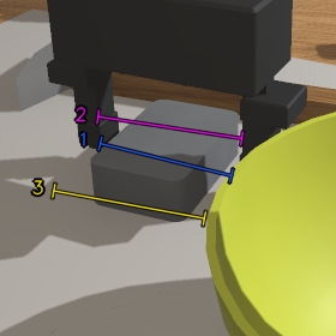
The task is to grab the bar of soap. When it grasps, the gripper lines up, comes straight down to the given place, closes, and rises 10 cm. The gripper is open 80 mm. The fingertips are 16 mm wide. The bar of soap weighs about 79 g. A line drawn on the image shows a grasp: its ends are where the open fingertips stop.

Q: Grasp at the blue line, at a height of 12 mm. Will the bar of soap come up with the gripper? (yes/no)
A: yes
